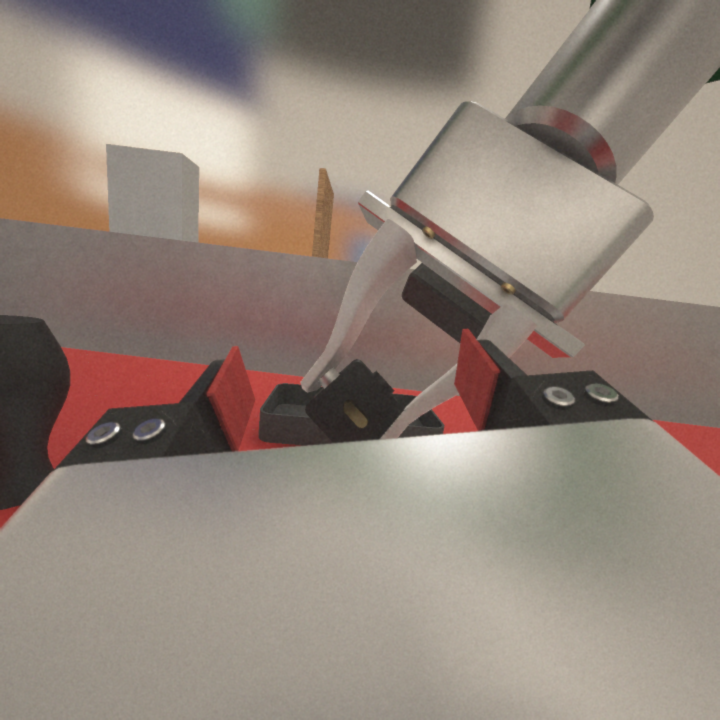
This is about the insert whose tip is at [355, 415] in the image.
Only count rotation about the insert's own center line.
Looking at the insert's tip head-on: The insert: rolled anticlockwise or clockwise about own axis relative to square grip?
clockwise

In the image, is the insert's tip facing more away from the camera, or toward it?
toward

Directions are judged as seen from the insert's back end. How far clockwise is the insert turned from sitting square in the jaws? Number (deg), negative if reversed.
-8

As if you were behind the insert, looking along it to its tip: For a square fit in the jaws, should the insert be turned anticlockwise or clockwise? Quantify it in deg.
clockwise, 8°
